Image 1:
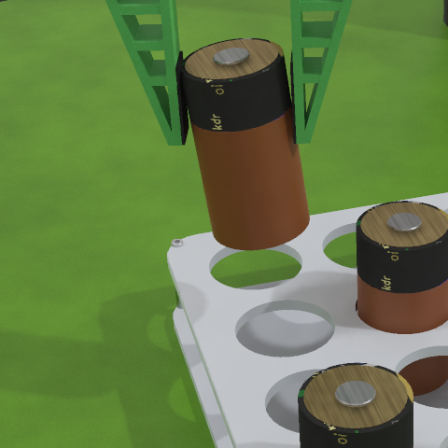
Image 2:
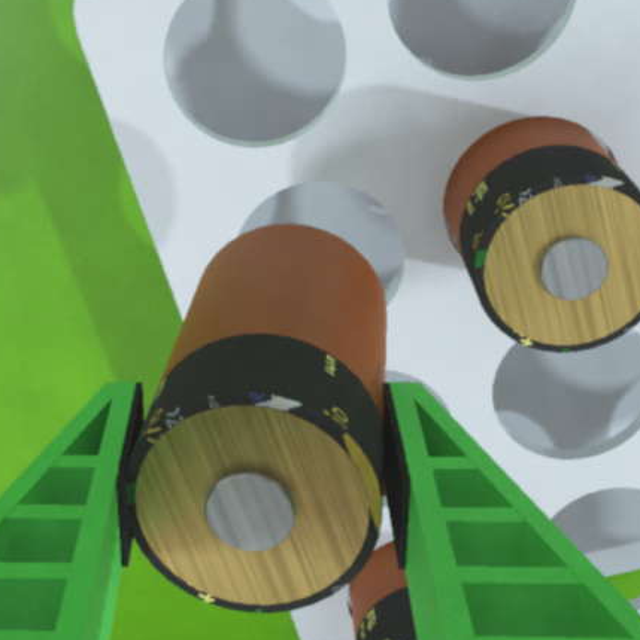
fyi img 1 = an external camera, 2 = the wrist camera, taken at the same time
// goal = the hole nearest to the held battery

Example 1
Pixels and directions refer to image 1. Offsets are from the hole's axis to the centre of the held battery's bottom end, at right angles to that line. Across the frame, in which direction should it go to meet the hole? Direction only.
right
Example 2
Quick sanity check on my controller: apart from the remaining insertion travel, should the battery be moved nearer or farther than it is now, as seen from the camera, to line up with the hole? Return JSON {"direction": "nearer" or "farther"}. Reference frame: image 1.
{"direction": "nearer"}
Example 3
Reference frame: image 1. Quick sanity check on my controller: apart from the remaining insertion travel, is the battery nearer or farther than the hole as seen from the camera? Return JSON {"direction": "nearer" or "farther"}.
{"direction": "farther"}
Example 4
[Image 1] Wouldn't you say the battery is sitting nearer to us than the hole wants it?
No
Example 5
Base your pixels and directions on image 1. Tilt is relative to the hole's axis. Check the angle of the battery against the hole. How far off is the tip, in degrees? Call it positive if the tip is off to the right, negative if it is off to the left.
+6°
